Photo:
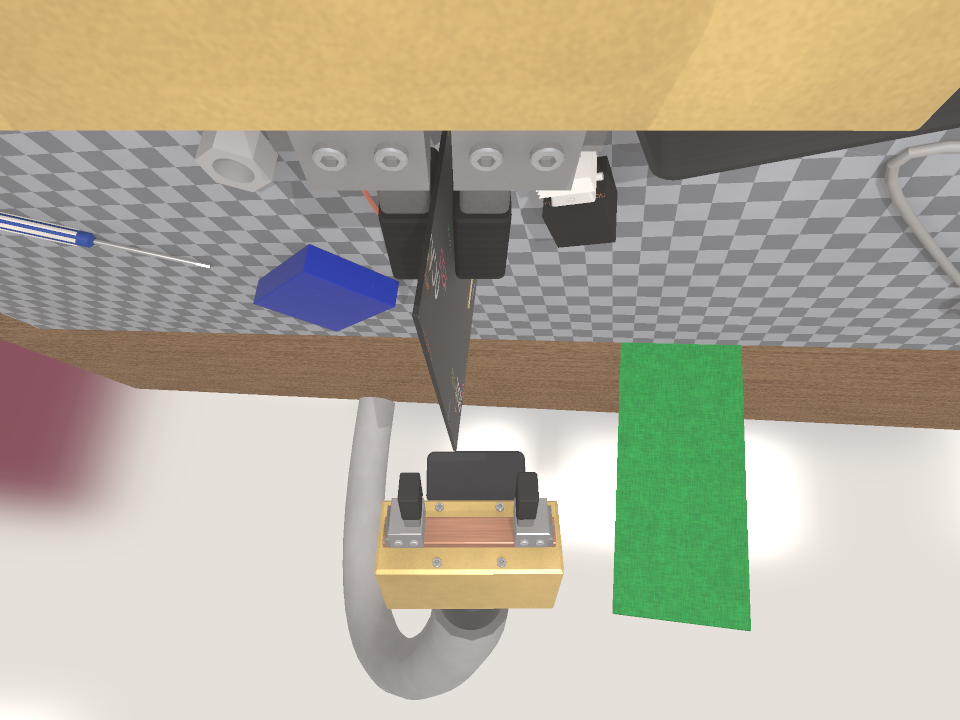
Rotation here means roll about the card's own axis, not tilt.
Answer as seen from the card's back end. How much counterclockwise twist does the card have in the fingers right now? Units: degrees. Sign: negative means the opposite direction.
-7

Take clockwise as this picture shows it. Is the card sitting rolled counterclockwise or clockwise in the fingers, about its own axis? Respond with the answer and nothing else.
clockwise

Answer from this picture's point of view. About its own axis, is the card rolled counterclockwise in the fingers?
no
